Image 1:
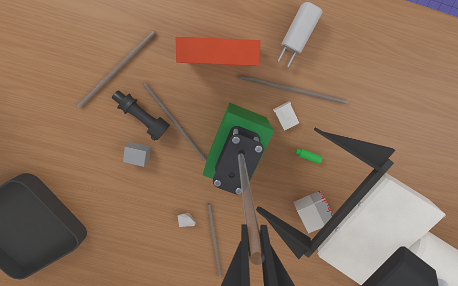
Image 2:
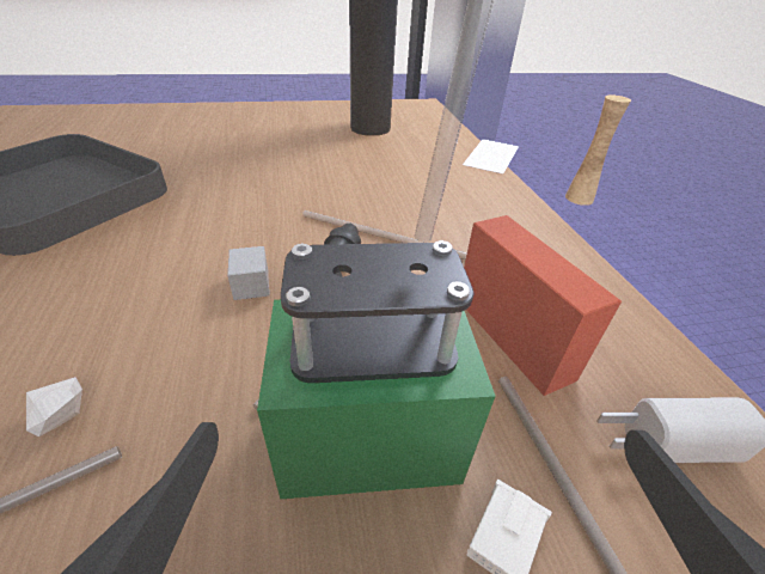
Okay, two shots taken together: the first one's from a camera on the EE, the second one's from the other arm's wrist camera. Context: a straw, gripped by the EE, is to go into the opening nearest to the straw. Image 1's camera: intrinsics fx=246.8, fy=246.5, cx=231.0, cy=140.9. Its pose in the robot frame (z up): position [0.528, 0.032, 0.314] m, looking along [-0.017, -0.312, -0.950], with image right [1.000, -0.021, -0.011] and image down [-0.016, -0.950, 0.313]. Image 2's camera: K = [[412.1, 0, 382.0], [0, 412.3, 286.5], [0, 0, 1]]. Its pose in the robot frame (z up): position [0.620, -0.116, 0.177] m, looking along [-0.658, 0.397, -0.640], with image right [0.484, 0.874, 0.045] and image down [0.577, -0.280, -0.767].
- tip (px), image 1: x=240, y=156
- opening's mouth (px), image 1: x=241, y=152
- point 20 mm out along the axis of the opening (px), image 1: x=242, y=161
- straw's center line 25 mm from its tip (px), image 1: x=242, y=164
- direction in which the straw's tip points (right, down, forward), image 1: [0.00, -0.20, 0.98]
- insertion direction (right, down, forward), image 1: [0.01, -0.31, 0.95]
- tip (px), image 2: x=422, y=237
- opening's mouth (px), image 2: x=418, y=268
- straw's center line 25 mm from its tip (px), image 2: x=441, y=159
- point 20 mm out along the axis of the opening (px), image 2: x=425, y=214
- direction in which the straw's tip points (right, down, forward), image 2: [-0.15, 0.78, 0.60]
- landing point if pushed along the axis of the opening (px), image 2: x=419, y=266
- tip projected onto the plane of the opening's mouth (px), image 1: x=240, y=152
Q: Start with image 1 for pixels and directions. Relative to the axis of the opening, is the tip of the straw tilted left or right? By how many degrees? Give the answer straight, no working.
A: 1 deg left
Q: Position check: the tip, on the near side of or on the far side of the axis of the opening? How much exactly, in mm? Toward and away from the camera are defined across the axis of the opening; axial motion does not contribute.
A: 0.9 mm to the near side
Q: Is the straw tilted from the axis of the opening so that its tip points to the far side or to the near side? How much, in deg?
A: 6 deg to the far side
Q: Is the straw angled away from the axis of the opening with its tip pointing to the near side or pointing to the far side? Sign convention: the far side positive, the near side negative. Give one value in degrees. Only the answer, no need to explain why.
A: 6
